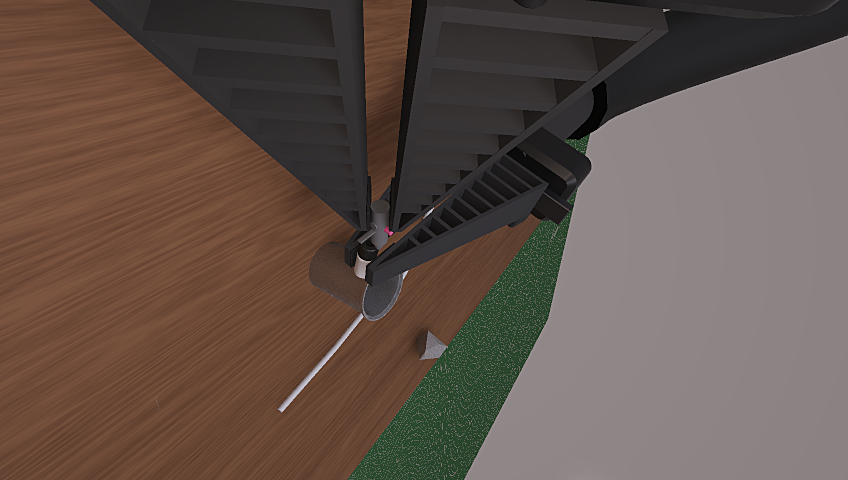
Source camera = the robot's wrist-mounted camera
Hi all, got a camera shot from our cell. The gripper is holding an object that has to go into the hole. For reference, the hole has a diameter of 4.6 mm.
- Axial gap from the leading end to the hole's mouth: 1.3 mm
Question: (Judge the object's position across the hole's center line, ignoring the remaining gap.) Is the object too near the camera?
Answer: Yes
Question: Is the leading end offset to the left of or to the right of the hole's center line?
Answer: Right
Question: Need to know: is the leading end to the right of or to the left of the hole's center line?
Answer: Right
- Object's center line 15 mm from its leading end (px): (379, 228)
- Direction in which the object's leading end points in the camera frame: [-0.11, 0.61, 0.78]
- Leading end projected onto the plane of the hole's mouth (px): (378, 250)
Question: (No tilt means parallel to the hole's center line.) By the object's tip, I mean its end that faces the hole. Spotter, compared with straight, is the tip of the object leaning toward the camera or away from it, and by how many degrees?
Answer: Away from the camera, 3.6°
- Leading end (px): (378, 248)
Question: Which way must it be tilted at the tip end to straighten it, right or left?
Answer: left
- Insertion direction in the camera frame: [-0.25, 0.63, 0.74]
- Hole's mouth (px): (370, 242)
